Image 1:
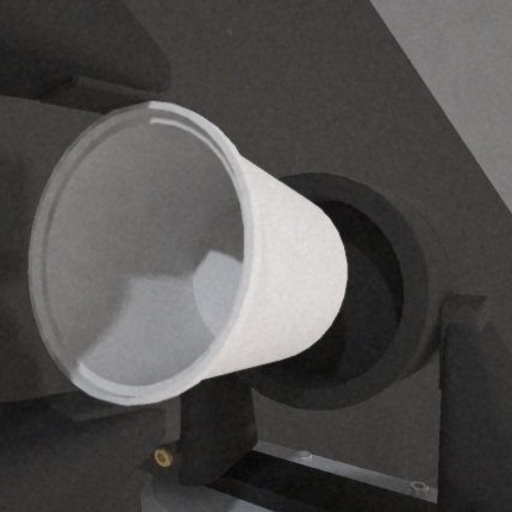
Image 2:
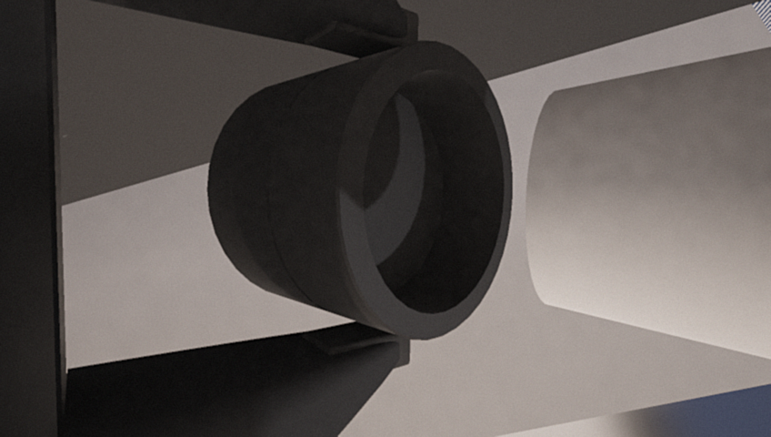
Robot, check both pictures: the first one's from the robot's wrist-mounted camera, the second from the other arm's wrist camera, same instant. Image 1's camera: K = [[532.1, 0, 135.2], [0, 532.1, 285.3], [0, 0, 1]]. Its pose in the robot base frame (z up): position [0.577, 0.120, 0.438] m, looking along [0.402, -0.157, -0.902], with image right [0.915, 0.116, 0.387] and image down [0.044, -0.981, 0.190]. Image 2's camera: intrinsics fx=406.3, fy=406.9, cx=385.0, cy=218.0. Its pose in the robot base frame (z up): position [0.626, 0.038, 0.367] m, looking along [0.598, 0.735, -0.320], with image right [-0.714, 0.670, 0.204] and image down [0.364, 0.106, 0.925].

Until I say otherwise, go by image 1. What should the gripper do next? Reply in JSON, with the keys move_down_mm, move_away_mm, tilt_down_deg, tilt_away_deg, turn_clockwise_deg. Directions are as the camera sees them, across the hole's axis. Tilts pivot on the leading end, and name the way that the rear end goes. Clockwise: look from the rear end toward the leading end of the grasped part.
{"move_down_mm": 4.4, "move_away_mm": 1.0, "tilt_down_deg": 6, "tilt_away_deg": 1, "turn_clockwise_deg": 0}

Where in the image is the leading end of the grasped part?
(261, 275)

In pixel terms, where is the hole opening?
(299, 292)

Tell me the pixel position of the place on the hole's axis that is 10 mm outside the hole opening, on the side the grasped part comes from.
(279, 294)

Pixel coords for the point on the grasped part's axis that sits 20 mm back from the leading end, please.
(206, 266)

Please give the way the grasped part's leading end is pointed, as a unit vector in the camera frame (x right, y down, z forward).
[0.66, 0.07, 0.74]

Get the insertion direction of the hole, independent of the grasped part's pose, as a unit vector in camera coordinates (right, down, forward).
[0.67, -0.04, 0.74]

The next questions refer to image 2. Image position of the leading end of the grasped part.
(559, 199)

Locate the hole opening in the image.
(448, 194)

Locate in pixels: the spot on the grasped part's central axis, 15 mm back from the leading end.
(668, 201)

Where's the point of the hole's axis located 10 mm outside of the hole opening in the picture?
(496, 195)

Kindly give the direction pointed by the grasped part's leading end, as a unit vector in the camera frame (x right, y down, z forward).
[-0.80, -0.05, 0.60]

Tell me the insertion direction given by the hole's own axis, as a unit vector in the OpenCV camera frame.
[-0.73, -0.06, 0.68]

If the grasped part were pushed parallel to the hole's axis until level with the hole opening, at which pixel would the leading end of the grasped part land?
(461, 196)

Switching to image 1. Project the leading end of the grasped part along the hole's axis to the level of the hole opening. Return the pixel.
(301, 273)
